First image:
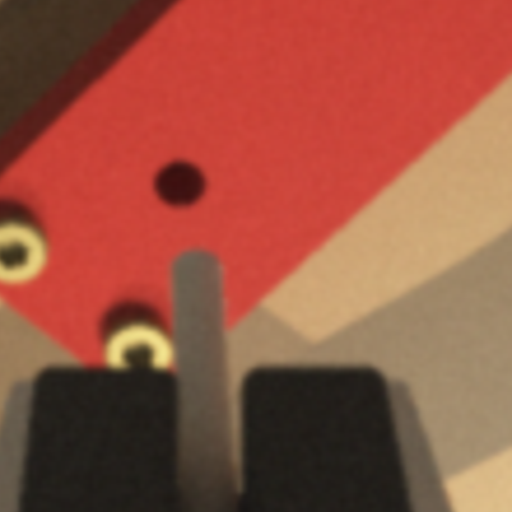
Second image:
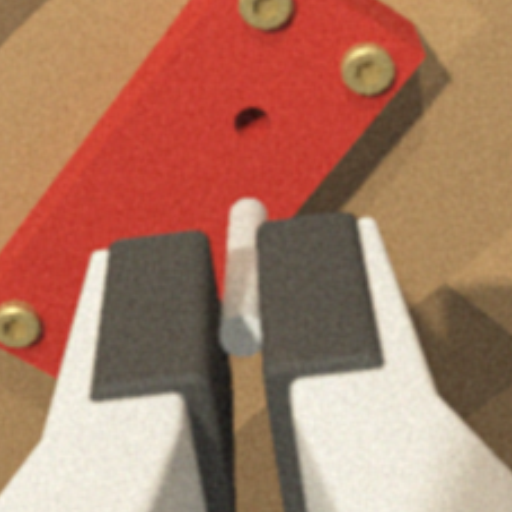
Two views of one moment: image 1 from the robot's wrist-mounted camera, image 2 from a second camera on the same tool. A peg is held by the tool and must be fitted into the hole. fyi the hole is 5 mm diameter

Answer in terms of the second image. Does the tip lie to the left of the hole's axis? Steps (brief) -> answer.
Tip at (248, 216), hole at (252, 123)
Gap along the axis ≈ 18.3 mm
Pushed straight in, it lands at (245, 137)
Its miss has a component of 7.7 px left
Scale that way ≈ 7.55 px/mm
Offset = 7.7 / 7.55 = 1.0 mm
Answer: Yes

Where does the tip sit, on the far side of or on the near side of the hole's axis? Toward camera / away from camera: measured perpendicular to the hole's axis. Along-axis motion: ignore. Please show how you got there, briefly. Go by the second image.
The second image: tip at (248, 216), hole at (252, 123)
The first image: tip at (196, 268), hole at (180, 184)
Let g be the gap along the axis, d the offset away from the second image's camera, and s the offset to the right in the second image
s ≈ -1.0 mm
In the second image it looks 10.9 mm out along the axis: 0.5 g + 0.87 d + 0.01 s = 10.9
In the first image it looks 7.0 mm out along the axis: 0.48 g - 0.87 d - 0.09 s = 7.0
Solving: g = 18.2 mm, d = 2.1 mm
Answer: Far side

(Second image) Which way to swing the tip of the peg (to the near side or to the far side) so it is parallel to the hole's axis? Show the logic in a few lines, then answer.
If it were straight, the peg would be seen about 34° from end-on
It's seen about 23° from end-on
Its rear end leans 34 - 23 = 11° to the near side, so its tip points to the far side
Answer: Near side

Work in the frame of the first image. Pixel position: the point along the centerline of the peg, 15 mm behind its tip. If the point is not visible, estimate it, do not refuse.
(203, 404)

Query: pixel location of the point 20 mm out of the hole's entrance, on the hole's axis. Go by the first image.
(182, 300)

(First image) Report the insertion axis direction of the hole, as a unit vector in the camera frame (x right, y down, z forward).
[-0.01, -0.35, 0.94]

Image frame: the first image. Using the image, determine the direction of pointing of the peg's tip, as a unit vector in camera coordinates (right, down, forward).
[-0.03, -0.53, 0.85]

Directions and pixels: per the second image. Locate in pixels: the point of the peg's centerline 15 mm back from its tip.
(246, 272)

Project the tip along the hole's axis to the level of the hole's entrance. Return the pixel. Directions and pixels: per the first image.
(192, 165)
